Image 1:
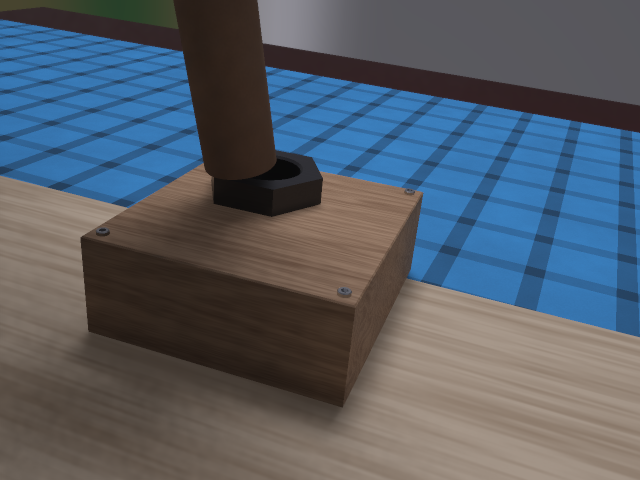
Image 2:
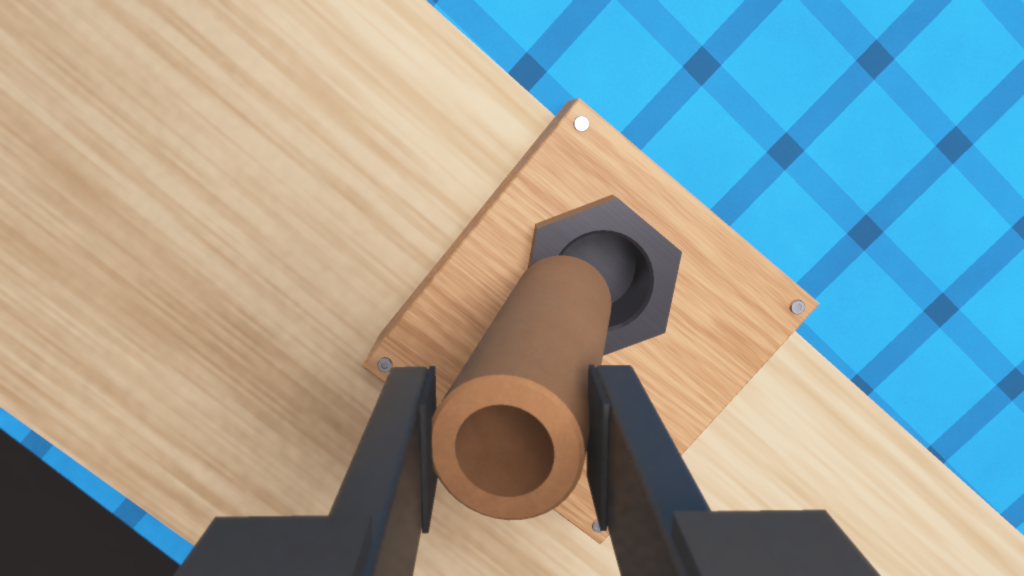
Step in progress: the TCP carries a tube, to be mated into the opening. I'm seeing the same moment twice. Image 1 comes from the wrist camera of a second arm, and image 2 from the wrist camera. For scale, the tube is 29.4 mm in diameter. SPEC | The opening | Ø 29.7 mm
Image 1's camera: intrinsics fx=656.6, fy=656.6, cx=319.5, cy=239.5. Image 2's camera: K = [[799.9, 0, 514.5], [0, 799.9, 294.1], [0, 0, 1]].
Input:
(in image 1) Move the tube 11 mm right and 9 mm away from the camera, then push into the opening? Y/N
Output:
No. Tilt the tube's back end 9° right and 6° away from the camera, pivoting on its tip. Then make that move, and slide it straight in.
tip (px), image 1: [240, 162]
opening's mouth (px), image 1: [265, 166]
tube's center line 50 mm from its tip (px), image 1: [221, 40]
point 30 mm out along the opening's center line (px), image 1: [269, 96]
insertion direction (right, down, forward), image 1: [-0.08, 0.89, 0.44]
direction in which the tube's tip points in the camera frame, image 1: [0.07, 0.84, 0.54]
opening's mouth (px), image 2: [602, 281]
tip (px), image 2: [562, 303]
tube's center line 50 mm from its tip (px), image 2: [539, 360]
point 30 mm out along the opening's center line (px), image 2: [616, 303]
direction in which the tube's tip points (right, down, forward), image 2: [0.16, -0.27, 0.95]
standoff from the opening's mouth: 4 mm
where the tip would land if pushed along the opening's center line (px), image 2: [561, 300]
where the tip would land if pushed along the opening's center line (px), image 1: [240, 172]
